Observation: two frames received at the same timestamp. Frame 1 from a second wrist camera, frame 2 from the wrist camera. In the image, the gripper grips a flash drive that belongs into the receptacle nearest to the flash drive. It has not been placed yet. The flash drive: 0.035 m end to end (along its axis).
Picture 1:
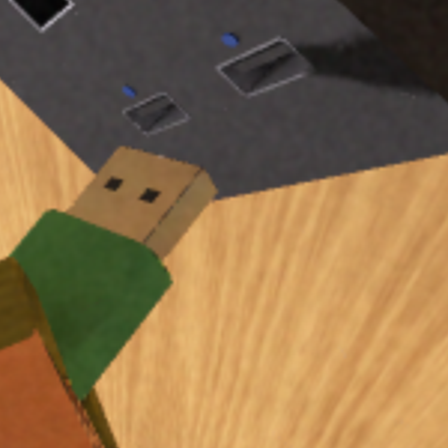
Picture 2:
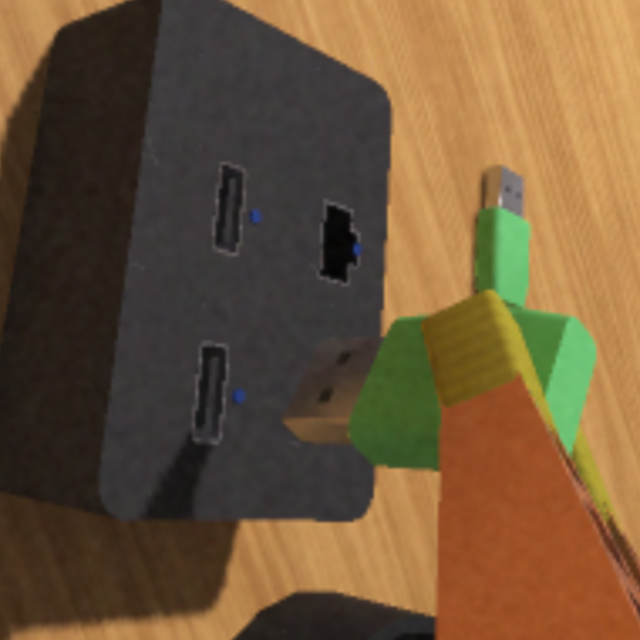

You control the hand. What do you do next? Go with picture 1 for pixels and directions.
Tilt the flash drive's back end 4° left and 4° towards the camera, pivoting on its tip. Twist it 31° counterclockwise, as seen from its back end. Shift the flash drive 1.1 mm towards the camera. Then guide it straight in.
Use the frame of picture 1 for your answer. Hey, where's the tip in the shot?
[167, 166]
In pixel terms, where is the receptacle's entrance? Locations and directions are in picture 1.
[262, 68]
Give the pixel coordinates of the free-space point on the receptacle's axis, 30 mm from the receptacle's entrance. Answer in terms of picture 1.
[105, 236]
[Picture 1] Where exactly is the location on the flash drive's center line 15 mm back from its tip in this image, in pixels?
[92, 260]
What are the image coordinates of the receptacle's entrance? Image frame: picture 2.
[210, 392]
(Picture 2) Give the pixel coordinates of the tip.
[310, 389]
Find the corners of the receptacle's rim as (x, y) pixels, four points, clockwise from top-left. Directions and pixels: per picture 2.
[203, 344], [227, 348], [218, 440], [193, 438]
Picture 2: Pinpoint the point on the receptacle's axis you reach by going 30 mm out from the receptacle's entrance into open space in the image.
[394, 404]
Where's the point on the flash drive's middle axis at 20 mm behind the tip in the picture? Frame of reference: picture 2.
[444, 388]
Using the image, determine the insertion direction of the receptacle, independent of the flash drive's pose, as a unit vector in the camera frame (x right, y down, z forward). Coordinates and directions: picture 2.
[-0.71, 0.15, 0.69]
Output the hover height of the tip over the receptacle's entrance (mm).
17.6
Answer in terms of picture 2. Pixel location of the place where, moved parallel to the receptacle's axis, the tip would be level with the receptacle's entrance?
[211, 383]
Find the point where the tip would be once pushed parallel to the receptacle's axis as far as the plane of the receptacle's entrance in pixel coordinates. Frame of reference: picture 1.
[257, 71]
